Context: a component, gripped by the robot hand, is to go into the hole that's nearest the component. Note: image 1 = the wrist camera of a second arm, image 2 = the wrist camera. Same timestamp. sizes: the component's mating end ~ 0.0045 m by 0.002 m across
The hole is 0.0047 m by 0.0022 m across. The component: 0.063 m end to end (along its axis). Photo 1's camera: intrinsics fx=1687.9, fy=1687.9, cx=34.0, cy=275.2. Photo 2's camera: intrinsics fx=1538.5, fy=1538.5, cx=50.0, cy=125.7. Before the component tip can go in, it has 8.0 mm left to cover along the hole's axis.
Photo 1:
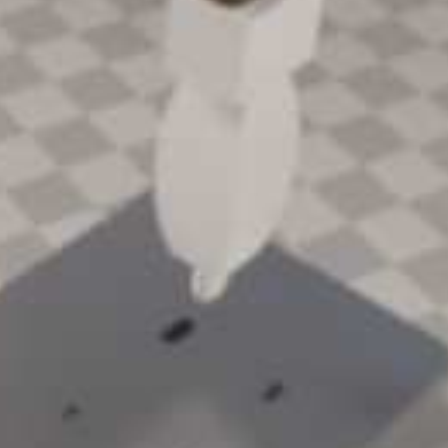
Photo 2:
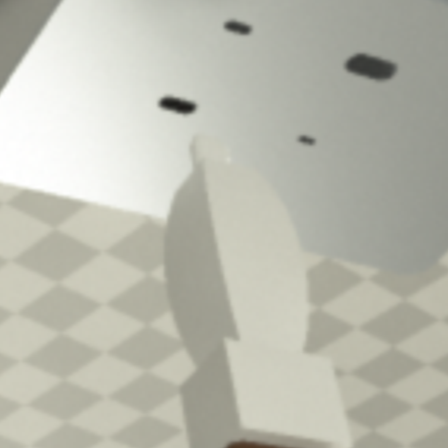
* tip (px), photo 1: (209, 293)
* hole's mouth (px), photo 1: (178, 331)
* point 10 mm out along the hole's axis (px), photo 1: (186, 262)
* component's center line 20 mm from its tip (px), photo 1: (228, 142)
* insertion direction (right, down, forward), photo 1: [-0.02, 0.75, 0.67]
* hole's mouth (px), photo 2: (177, 105)
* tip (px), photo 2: (206, 139)
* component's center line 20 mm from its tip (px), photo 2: (238, 292)
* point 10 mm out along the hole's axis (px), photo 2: (191, 174)
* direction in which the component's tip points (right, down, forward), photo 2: [-0.09, -0.75, 0.66]
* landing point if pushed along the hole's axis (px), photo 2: (195, 85)
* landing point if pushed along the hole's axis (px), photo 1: (202, 348)
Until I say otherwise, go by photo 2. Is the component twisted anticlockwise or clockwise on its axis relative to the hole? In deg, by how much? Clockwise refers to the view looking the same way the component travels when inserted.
anticlockwise, 1°
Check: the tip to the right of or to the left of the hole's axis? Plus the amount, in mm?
right, 2.3 mm
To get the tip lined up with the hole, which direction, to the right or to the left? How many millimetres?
left, 2.3 mm
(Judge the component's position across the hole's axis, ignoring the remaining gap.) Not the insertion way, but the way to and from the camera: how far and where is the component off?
2.7 mm too close to the camera
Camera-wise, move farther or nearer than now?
Farther
